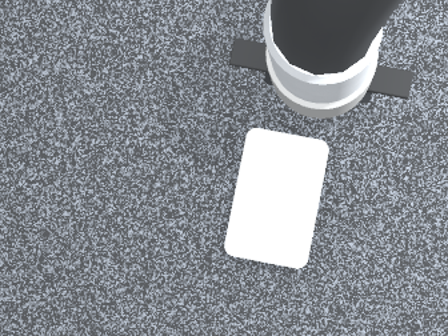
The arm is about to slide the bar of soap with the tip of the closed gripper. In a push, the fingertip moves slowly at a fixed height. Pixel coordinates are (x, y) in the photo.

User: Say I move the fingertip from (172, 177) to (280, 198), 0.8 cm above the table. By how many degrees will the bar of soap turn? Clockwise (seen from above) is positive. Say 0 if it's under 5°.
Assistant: 0
